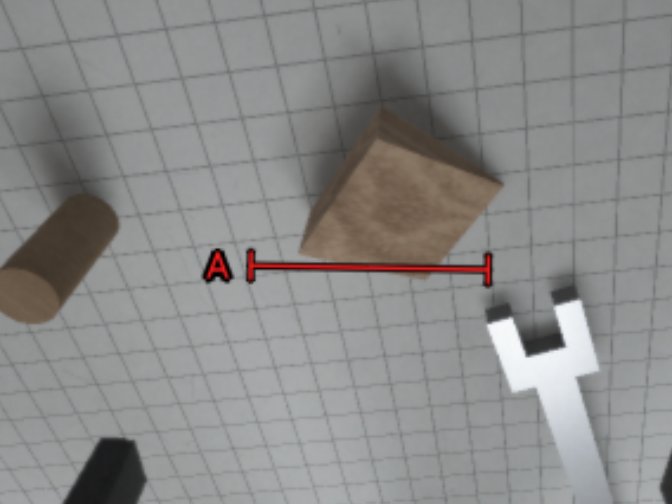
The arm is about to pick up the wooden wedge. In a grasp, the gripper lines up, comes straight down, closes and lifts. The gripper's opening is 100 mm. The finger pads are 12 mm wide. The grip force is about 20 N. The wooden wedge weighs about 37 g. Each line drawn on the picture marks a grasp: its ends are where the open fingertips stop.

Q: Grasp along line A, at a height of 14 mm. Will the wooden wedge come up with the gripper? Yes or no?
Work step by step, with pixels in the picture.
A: Open fingertips: (250, 265) and (488, 269)
Way in: clear.
The fingers overlap it by 7 mm from their tips.
They meet a corner or a slope.
That's too steep for friction to hold.
Answer: No
